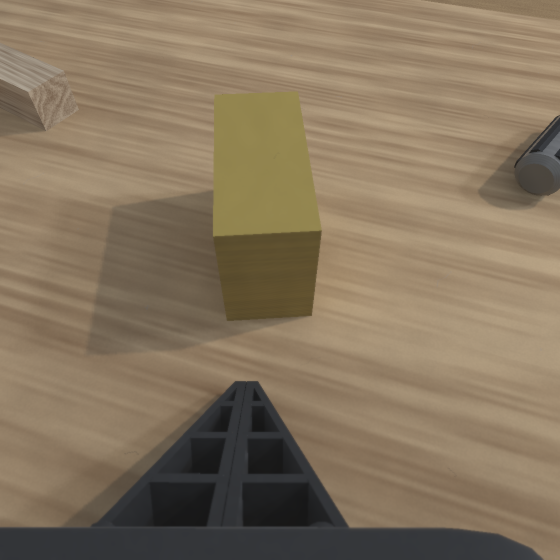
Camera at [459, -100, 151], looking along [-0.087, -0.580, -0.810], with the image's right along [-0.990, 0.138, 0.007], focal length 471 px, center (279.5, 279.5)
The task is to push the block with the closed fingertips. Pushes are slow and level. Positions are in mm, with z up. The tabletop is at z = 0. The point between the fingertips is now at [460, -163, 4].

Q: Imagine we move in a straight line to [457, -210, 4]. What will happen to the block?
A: It slides, and turns clockwise by about 10° (seen from above).

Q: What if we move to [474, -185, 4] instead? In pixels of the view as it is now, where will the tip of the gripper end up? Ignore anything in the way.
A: [201, 335]

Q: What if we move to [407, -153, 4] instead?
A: [410, 395]

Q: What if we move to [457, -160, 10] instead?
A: [256, 387]
